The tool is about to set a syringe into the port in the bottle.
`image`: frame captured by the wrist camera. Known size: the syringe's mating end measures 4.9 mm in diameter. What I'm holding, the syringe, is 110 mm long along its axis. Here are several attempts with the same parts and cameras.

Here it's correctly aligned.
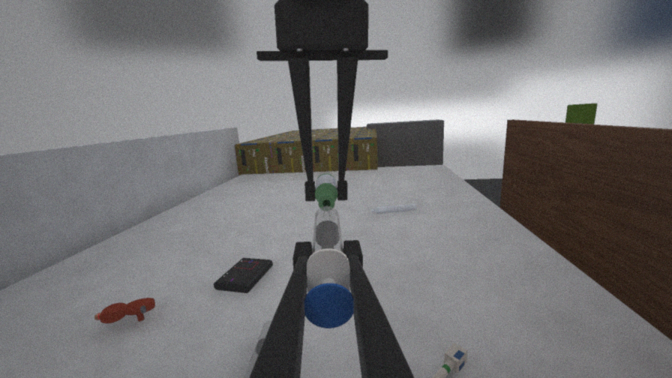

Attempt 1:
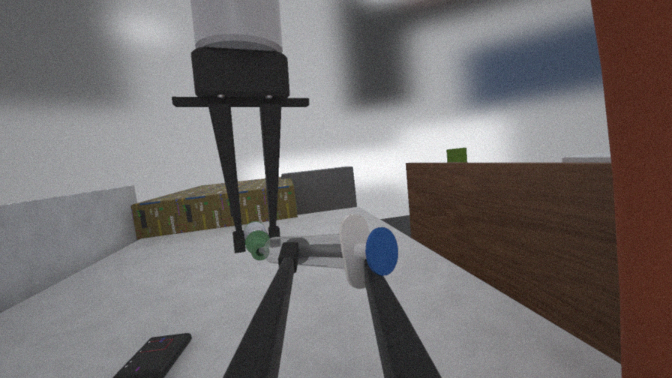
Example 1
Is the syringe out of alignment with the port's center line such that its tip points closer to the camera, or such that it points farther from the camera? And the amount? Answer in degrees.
Farther, 9°
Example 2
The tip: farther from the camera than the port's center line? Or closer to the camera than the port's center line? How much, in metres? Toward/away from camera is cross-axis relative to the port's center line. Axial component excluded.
Closer, 0.0038 m
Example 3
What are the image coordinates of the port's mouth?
[260, 252]
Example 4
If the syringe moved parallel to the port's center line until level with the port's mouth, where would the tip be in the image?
[260, 246]

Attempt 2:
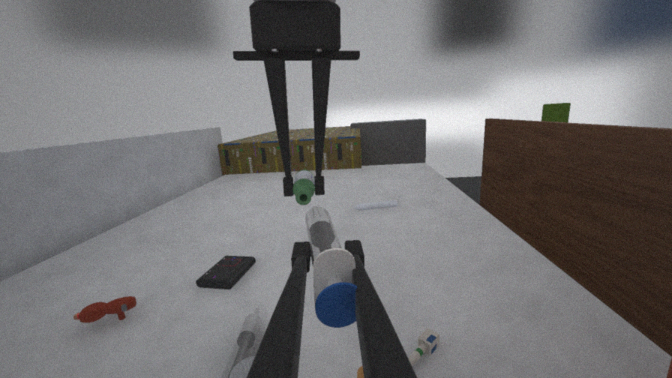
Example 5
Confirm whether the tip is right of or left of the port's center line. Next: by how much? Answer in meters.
Right, 0.0091 m
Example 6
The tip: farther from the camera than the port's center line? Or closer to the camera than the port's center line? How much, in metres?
Farther, 0.0008 m
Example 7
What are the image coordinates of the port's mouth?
[303, 197]
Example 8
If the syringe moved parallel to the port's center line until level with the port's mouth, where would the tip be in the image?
[314, 198]

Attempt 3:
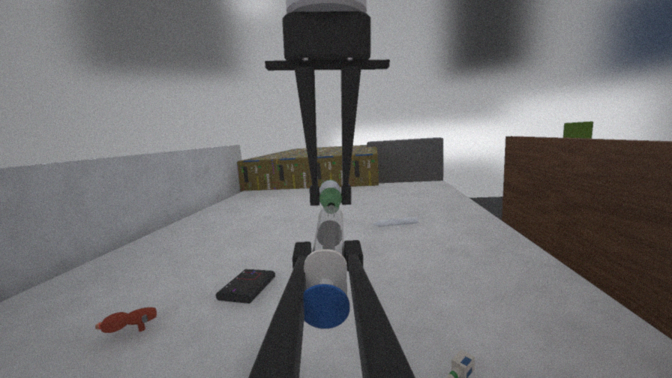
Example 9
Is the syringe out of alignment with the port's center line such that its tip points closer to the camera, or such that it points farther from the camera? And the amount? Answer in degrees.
Closer, 4°
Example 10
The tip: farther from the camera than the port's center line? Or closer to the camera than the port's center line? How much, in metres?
Closer, 0.0031 m
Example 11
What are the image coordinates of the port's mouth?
[331, 206]
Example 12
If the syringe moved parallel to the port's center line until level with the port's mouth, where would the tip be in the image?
[331, 202]

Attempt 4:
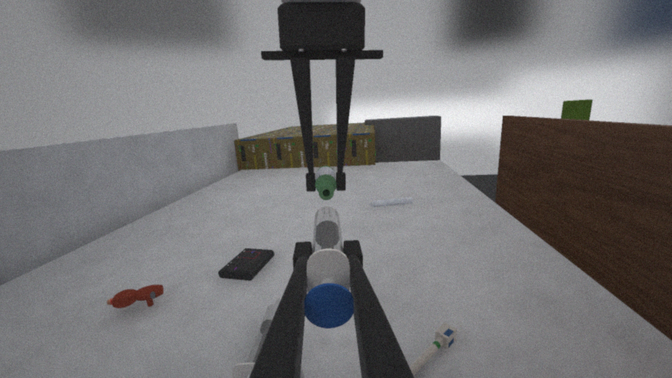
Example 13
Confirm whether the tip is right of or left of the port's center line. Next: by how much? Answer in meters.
Left, 0.0002 m
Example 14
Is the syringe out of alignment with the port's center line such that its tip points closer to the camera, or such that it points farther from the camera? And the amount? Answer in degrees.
Farther, 1°
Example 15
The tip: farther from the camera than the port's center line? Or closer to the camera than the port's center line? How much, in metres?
Farther, 0.0019 m
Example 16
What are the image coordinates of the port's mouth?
[326, 193]
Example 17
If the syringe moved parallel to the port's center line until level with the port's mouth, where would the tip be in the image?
[326, 195]

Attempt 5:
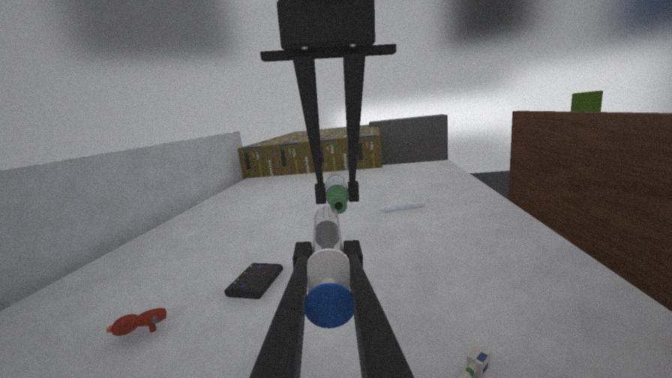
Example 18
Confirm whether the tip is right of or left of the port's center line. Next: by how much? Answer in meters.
Left, 0.0097 m
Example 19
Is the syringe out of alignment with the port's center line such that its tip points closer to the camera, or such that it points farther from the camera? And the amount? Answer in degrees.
0°
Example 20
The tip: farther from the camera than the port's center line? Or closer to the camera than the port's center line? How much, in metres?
Farther, 0.0003 m
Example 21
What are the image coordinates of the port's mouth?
[338, 206]
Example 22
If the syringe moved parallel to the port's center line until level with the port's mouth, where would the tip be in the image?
[326, 207]

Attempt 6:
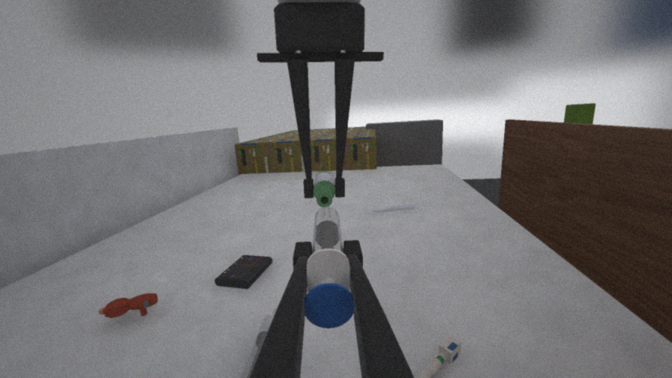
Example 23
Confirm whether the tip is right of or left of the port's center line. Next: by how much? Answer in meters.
Right, 0.0017 m
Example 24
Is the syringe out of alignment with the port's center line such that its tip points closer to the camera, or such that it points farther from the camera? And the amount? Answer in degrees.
0°
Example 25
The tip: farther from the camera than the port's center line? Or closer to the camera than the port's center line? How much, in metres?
Closer, 0.0001 m
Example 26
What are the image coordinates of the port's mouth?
[324, 200]
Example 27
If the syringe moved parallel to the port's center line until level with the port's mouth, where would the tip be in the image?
[326, 200]

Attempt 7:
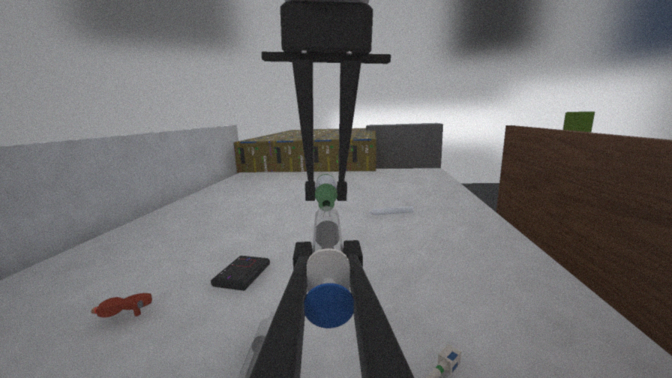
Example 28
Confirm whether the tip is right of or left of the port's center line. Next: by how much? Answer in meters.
Right, 0.0002 m
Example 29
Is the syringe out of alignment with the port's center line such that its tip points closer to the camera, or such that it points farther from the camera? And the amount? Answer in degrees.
0°
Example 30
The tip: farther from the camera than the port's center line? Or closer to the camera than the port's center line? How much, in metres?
Closer, 0.0013 m
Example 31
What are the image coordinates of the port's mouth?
[326, 203]
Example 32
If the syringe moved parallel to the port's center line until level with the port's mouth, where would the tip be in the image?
[326, 202]
